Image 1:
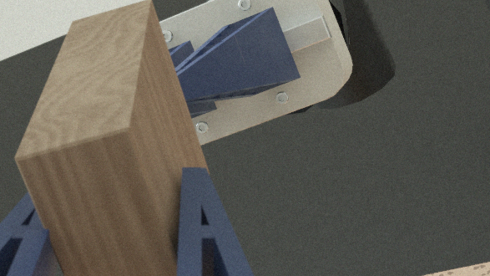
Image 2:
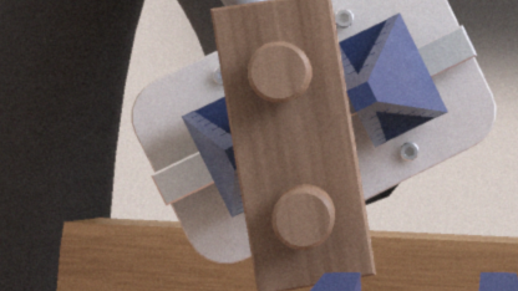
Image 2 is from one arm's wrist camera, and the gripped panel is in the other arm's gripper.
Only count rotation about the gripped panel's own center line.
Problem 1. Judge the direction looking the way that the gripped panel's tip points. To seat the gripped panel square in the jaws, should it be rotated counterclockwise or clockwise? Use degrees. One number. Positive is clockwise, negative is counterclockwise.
16.7

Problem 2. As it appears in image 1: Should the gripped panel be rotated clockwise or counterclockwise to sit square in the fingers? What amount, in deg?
clockwise, 16.7°

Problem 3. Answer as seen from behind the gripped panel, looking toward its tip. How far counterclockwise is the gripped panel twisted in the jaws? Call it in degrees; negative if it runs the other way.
16.7

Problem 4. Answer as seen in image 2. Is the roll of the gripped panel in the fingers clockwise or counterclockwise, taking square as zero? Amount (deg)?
clockwise, 16.7°
